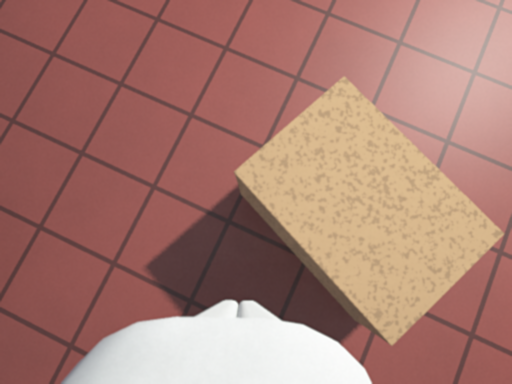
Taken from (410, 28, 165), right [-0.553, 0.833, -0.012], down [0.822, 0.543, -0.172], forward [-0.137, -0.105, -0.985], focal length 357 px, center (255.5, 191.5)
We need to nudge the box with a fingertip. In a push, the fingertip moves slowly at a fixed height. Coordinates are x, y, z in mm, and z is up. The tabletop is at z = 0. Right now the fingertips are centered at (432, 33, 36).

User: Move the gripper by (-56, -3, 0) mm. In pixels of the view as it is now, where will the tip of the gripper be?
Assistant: (315, 179)

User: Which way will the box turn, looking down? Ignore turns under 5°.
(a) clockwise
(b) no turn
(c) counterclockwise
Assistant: a

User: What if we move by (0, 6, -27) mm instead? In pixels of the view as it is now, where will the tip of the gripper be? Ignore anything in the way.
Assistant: (253, 313)

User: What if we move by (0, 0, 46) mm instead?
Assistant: (226, 353)

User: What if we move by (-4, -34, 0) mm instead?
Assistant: (166, 252)

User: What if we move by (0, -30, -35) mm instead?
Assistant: (187, 264)

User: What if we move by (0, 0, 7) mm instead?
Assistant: (237, 320)

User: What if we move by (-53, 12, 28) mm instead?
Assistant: (373, 196)
